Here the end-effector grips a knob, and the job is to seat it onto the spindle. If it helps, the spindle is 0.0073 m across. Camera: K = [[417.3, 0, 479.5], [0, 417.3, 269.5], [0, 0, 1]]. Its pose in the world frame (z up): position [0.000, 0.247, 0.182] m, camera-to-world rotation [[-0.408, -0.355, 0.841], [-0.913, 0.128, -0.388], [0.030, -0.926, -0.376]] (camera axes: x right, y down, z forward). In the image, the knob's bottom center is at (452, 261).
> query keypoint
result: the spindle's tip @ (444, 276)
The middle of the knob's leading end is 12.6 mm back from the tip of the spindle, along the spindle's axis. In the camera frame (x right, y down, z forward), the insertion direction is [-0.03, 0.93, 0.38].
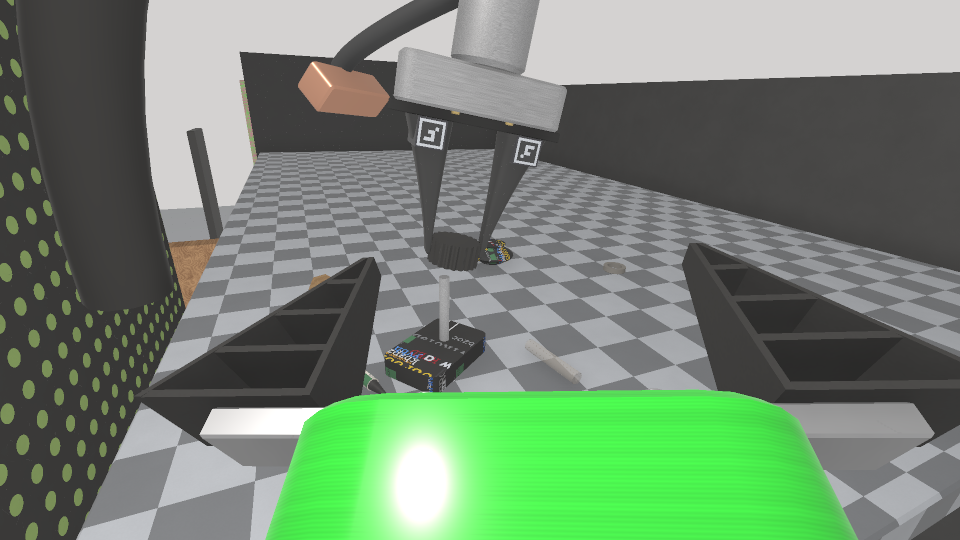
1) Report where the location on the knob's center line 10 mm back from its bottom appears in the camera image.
(454, 248)
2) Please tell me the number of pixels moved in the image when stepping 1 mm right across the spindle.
1.4
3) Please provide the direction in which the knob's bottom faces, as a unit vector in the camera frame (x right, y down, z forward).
[-0.19, 0.92, 0.33]
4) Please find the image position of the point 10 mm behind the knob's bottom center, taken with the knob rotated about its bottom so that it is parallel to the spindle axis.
(452, 248)
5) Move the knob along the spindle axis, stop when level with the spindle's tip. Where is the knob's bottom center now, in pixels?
(452, 278)
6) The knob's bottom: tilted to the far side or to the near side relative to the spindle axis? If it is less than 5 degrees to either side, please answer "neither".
neither
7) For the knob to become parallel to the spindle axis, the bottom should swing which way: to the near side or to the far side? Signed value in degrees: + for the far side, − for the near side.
2
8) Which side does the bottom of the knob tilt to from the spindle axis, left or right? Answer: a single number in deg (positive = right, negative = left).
-9
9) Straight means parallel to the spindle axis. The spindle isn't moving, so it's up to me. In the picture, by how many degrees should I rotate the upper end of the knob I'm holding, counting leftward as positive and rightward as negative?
9°
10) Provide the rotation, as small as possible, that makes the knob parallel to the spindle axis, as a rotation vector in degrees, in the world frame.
[-9, 2, 0]
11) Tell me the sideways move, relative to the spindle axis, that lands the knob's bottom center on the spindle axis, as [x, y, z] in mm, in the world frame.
[4.8, 4.1, 0.0]
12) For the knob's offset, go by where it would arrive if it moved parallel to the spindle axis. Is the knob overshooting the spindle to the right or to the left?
right
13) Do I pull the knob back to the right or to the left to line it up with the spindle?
left
